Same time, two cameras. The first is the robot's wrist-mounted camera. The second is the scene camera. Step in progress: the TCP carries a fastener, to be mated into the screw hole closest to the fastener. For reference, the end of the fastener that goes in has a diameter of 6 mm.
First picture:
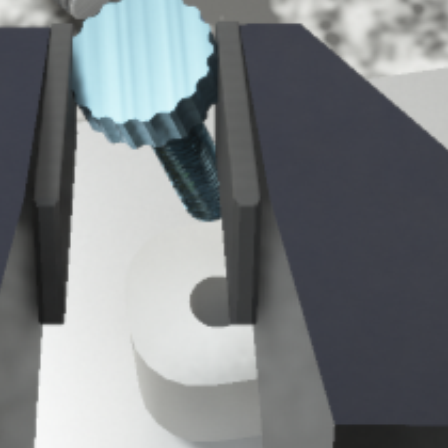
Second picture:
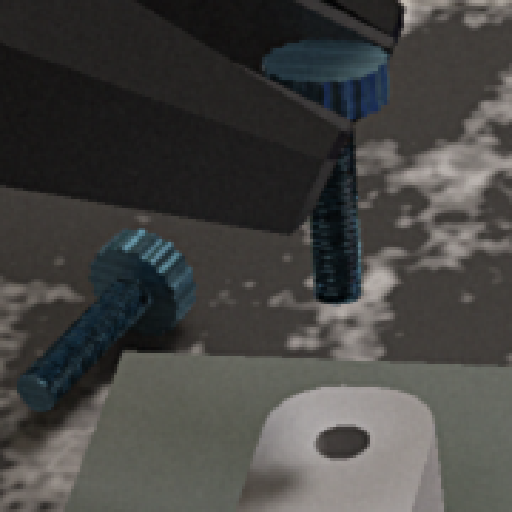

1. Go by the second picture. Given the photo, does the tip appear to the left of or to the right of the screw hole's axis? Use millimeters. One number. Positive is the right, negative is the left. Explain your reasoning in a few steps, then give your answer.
Tip at [338, 295], screw hole at [342, 442]
Gap along the axis ≈ 22.1 mm
Pushed straight in, it lands at [356, 442]
Its miss has a component of 14.3 px to the right
Scale that way ≈ 8.25 px/mm
Offset = 14.3 / 8.25 = 1.7 mm
Answer: 1.7

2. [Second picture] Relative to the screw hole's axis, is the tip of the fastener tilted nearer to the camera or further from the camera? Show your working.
If it were straight, the fastener would be seen about 54° from end-on
It's seen about 66° from end-on
Its top leans 66 - 54 = 12° further from the camera, so its tip points nearer to the camera
Answer: Nearer

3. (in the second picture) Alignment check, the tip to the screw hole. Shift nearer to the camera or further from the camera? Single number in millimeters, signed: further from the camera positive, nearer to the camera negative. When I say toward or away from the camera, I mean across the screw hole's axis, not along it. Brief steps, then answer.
The second picture: tip at [338, 295], screw hole at [342, 442]
The first picture: tip at [210, 198], screw hole at [217, 301]
Let g be the gap along the axis, d the offset away from the second picture's camera, and s the offset to the right in the second picture
s ≈ 1.7 mm
In the second picture it looks 17.1 mm out along the axis: 0.79 g + 0.62 d = 17.1
In the first picture it looks -0.2 mm across the axis (right is positive): -0.92 d - 0.38 s = -0.2
Solving: g = 22.0 mm, d = -0.5 mm
Answer: 0.5
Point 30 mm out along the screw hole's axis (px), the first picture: [211, 177]
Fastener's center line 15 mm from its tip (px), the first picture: [176, 131]
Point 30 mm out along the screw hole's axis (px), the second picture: [316, 240]
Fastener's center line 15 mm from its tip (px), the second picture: [331, 177]
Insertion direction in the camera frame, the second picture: [0.07, 0.75, 0.66]
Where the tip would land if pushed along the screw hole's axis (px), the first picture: [215, 288]
